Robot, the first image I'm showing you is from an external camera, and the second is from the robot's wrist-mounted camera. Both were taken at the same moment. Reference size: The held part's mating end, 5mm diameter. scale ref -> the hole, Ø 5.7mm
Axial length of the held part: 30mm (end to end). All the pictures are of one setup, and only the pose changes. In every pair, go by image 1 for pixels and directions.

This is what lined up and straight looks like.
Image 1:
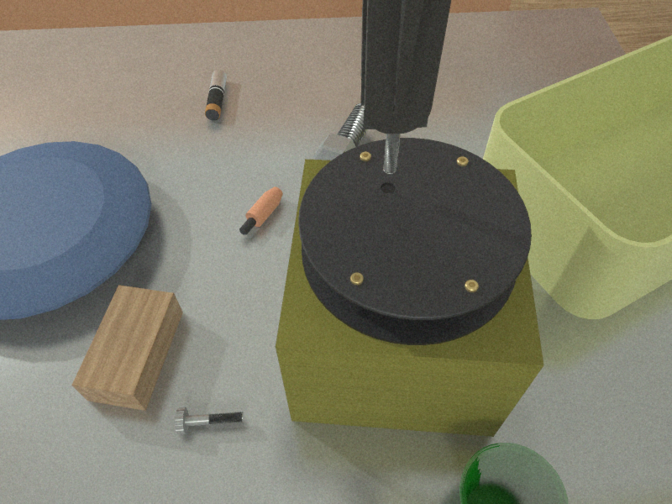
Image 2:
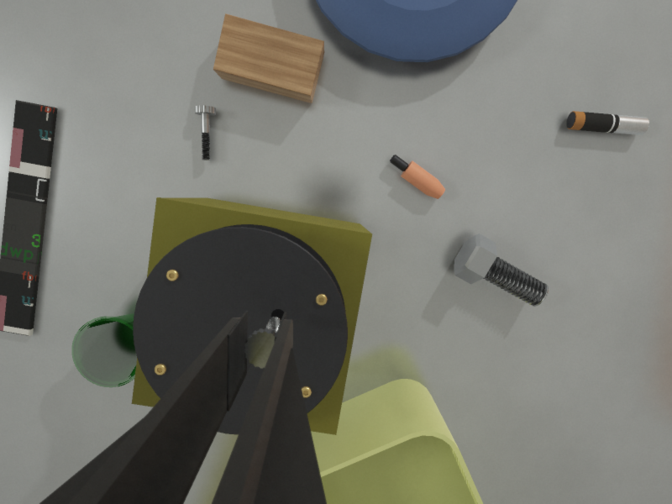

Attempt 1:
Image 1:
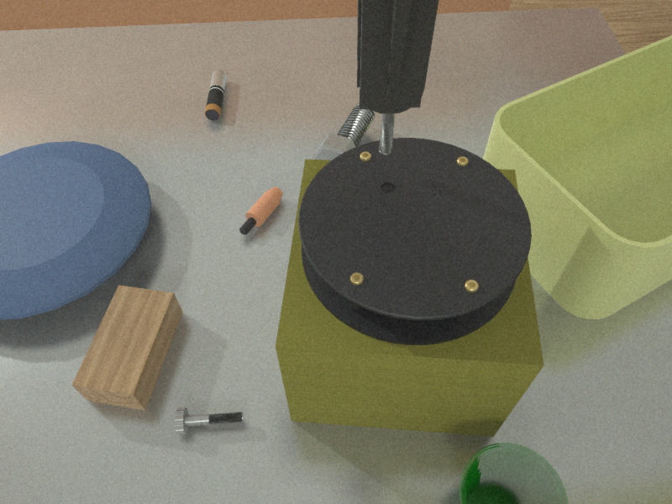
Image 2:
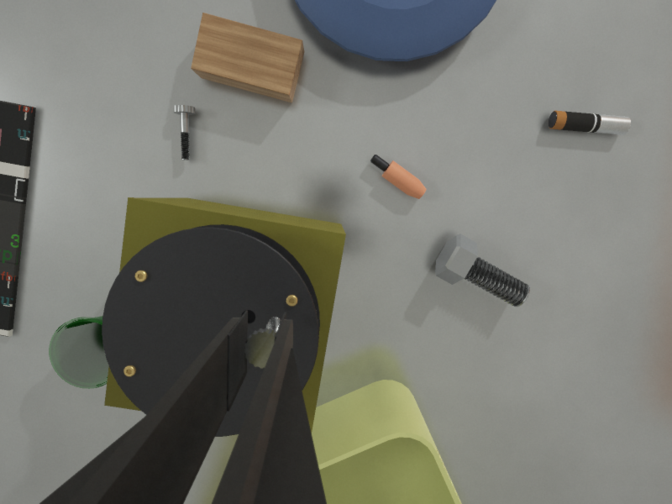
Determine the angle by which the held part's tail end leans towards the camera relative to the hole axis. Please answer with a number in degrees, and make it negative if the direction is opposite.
0
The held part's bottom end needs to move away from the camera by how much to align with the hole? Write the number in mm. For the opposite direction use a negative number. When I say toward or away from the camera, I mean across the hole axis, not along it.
-11

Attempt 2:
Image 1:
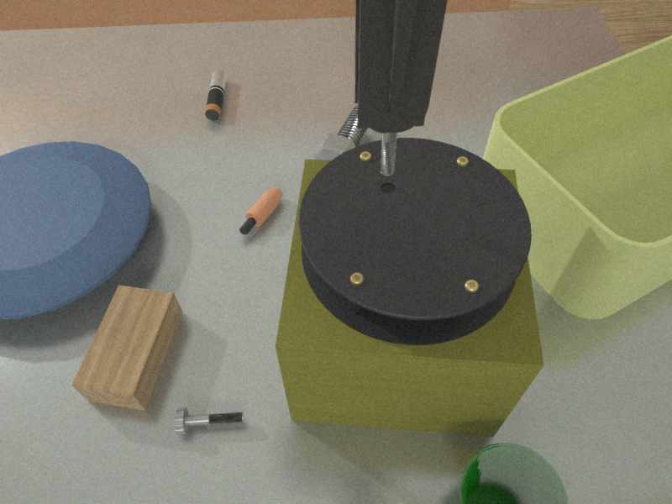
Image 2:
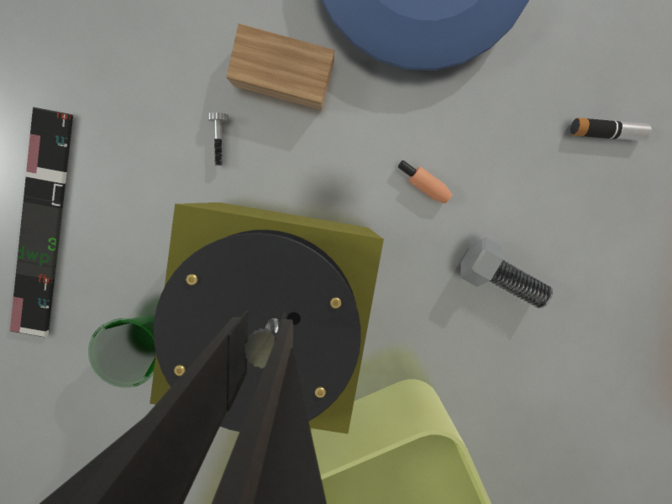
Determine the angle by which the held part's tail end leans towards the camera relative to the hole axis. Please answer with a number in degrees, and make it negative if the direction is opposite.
-1
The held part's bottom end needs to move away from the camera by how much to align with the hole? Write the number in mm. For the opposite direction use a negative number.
7

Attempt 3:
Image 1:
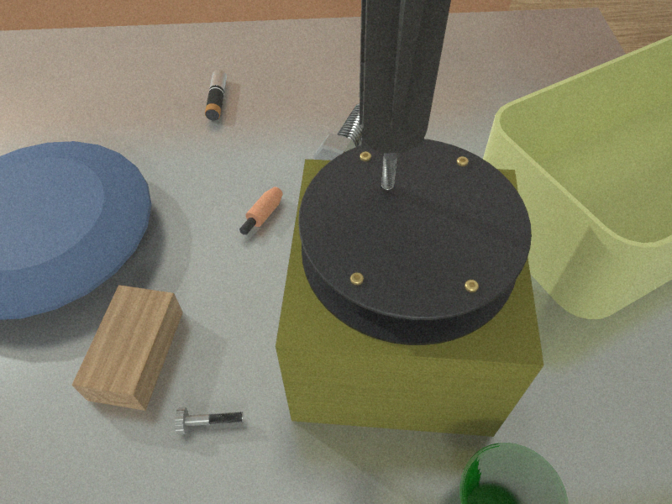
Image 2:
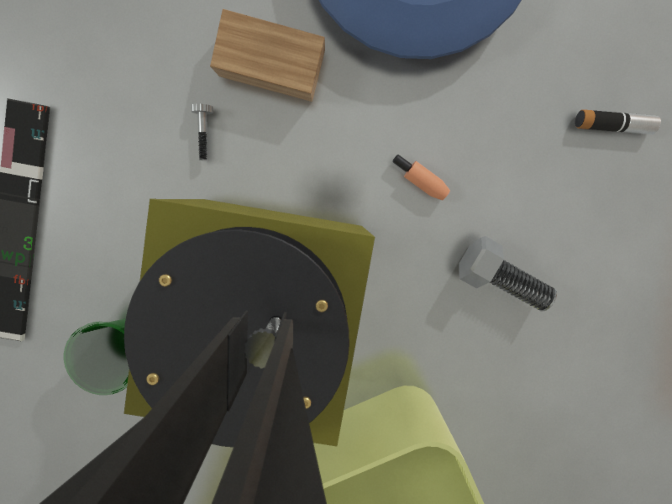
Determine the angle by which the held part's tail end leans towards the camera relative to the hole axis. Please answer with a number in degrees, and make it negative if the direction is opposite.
0
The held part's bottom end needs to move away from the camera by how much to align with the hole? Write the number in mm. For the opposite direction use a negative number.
0

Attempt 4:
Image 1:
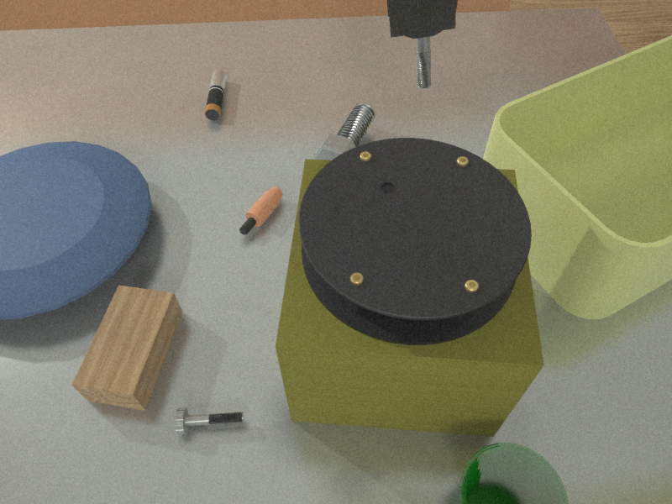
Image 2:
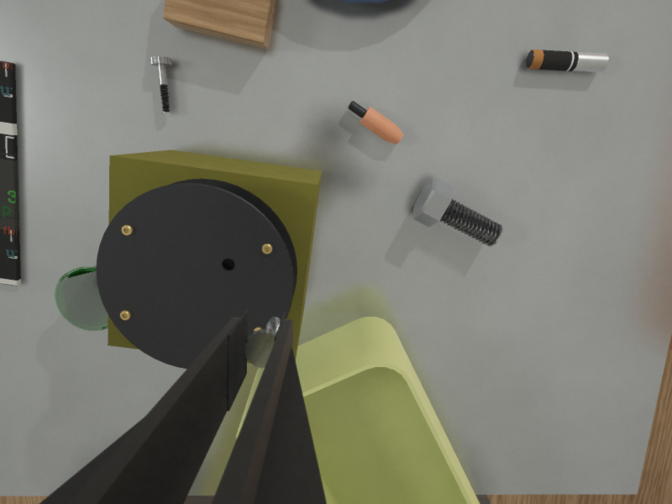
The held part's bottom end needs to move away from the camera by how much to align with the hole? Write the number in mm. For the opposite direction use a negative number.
-26

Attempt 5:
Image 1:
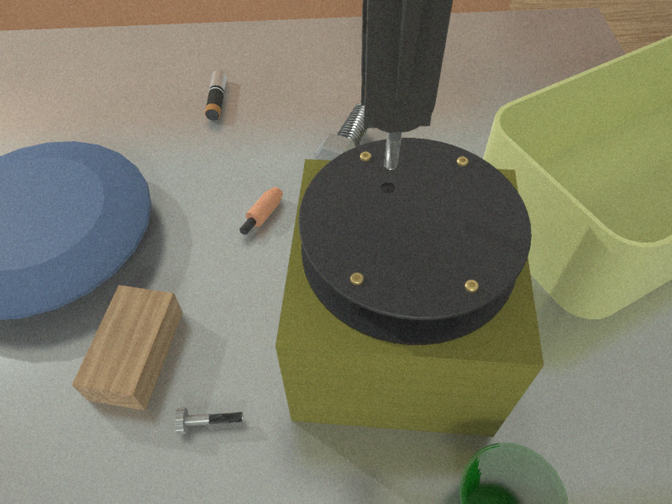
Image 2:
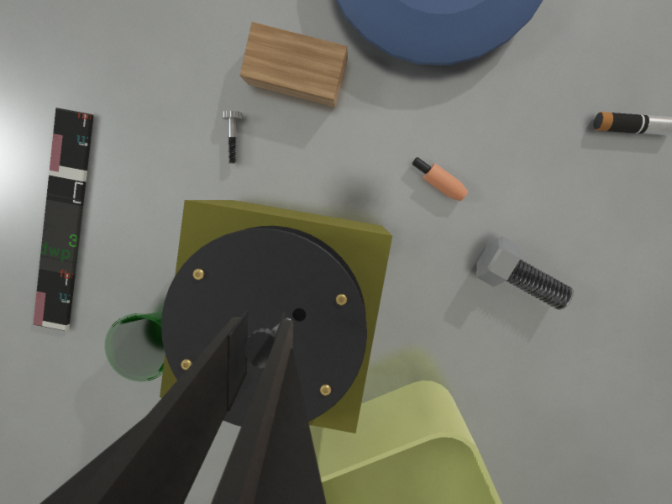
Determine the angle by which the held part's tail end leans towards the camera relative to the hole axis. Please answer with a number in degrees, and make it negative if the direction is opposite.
6
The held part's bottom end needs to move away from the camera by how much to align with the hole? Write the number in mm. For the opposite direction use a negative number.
3
